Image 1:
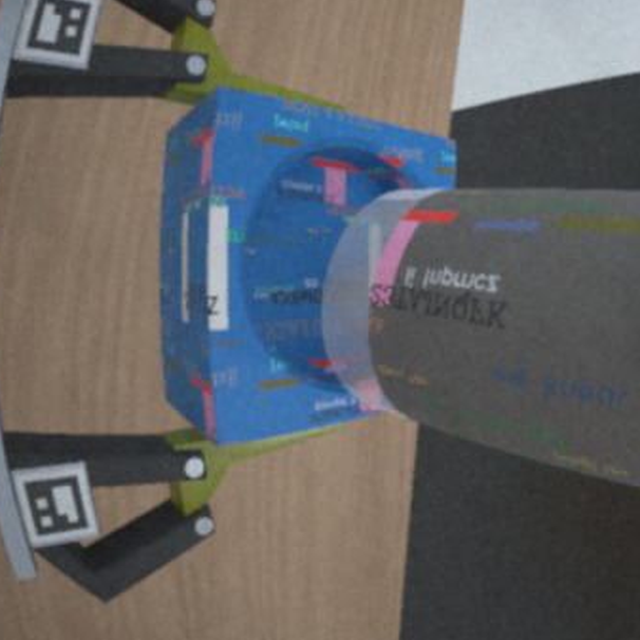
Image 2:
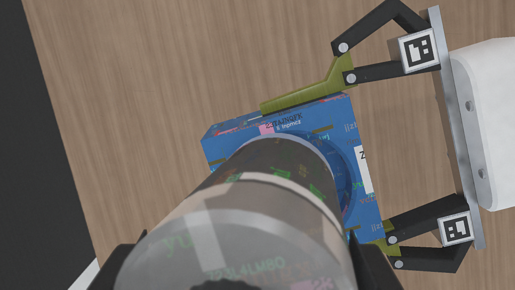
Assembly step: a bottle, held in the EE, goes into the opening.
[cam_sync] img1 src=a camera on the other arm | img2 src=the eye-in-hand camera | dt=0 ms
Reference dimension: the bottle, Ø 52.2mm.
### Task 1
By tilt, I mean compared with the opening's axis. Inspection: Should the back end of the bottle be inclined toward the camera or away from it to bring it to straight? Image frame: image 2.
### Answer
The back end should be inclined 4° away from the camera.

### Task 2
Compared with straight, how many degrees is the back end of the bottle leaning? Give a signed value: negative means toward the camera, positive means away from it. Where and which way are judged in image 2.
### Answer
-4°

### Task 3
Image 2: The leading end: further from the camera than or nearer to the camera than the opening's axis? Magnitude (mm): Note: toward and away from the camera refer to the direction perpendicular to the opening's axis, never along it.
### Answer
nearer, 8 mm

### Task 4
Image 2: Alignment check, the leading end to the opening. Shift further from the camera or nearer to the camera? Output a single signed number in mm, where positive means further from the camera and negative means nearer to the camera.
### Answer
+8

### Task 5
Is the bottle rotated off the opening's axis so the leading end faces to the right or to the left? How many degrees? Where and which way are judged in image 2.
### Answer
right, 7°

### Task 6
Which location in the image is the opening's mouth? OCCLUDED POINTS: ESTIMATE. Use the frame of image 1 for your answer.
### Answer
(358, 265)

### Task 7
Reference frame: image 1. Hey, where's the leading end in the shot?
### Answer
(401, 299)

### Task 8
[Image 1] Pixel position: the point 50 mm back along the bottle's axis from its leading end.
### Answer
(603, 331)

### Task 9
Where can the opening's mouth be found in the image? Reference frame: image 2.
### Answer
(293, 192)

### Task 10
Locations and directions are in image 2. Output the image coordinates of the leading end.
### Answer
(278, 187)

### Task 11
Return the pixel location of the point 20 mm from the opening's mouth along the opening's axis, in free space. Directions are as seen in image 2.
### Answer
(297, 208)

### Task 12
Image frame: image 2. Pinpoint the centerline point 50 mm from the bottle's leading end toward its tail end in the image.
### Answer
(264, 230)

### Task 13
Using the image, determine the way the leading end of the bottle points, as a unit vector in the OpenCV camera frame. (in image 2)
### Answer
[0.14, -0.17, 0.97]

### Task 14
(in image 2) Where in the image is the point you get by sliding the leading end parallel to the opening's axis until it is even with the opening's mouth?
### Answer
(277, 180)

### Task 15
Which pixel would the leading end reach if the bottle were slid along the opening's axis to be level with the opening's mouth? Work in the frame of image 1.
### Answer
(376, 297)

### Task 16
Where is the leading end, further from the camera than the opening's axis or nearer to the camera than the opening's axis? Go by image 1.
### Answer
further

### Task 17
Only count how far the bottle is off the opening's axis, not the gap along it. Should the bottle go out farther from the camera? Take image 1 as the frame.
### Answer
No
